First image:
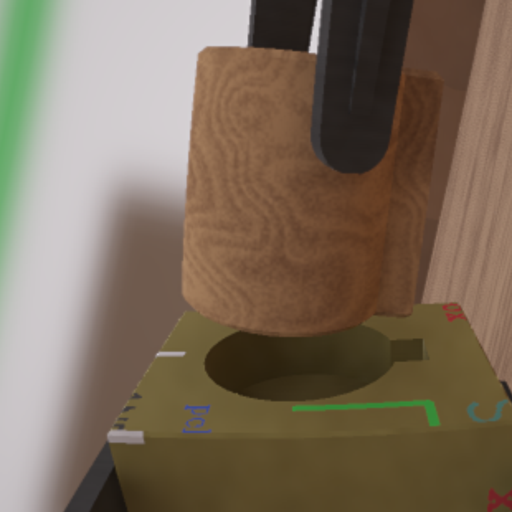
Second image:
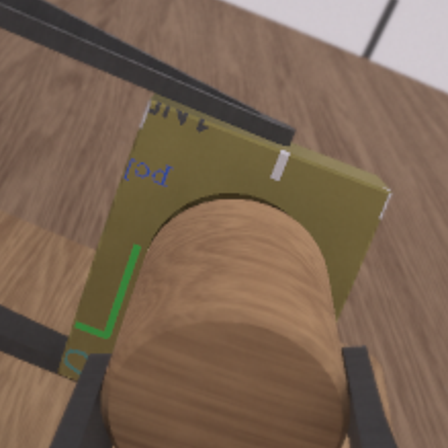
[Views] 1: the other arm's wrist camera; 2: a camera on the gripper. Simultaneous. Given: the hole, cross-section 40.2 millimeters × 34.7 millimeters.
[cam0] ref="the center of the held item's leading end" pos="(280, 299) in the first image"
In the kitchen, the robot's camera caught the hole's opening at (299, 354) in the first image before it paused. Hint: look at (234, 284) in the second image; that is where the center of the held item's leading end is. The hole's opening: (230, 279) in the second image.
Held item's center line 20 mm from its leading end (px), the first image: (289, 186)
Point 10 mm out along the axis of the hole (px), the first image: (295, 302)
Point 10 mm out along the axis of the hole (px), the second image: (230, 296)
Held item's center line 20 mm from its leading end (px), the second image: (230, 341)
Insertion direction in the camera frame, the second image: [-0.14, -0.15, 0.98]
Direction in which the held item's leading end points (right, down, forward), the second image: [-0.09, -0.28, 0.96]
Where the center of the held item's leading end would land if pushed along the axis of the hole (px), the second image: (234, 266)
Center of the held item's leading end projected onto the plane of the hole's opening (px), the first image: (284, 355)
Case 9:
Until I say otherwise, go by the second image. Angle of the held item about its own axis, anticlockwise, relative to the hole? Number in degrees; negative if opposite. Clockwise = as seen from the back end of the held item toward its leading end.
0
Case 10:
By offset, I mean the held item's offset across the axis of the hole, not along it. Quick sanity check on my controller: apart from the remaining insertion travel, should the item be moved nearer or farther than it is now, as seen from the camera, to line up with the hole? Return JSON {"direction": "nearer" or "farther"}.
{"direction": "farther"}
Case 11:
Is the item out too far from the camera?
No
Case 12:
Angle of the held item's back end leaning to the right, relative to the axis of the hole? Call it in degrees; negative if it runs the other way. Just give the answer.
-3
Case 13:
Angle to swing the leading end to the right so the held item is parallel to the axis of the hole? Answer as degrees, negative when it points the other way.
-3
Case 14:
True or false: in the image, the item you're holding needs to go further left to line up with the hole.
True
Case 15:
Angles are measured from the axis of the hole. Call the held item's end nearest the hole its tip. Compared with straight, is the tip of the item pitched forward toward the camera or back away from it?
The tip is pitched forward toward the camera.
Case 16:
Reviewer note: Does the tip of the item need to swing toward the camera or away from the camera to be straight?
The tip needs to swing 8° away from the camera.
